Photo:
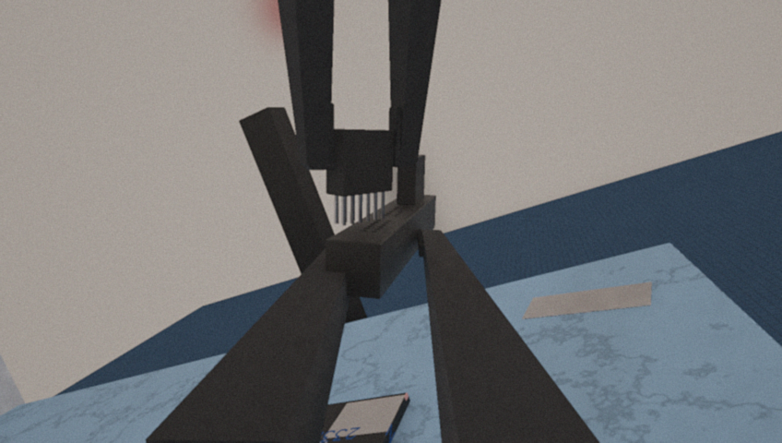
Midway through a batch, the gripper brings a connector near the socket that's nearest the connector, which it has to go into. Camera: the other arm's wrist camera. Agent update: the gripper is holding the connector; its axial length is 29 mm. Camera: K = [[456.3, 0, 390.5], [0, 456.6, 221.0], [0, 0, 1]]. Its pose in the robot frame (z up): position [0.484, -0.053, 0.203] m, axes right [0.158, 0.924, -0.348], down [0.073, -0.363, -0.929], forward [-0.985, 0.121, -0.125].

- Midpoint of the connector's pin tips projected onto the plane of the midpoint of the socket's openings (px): (360, 224)

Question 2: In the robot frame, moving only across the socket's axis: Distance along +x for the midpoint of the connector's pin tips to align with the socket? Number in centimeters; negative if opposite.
0.15

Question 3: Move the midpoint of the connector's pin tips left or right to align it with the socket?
Right
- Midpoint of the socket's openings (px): (376, 225)

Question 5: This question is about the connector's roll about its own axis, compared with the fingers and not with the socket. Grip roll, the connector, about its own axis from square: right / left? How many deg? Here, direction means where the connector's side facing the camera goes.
11.8° right
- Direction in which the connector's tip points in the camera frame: [-0.02, 0.98, 0.19]
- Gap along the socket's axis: 0.14 cm

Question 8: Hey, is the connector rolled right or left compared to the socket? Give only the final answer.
Left
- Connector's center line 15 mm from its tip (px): (360, 174)

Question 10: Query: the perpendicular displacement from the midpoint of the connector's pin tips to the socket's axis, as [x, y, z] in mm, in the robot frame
[1.5, 4.8, -2.0]

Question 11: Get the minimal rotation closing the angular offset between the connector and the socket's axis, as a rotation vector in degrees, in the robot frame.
[0, 0, 0]
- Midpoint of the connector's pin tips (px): (360, 220)

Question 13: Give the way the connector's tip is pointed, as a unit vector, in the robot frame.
[-0.12, -0.35, -0.93]
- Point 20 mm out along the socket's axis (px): (377, 163)
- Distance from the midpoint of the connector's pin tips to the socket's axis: 0.54 cm
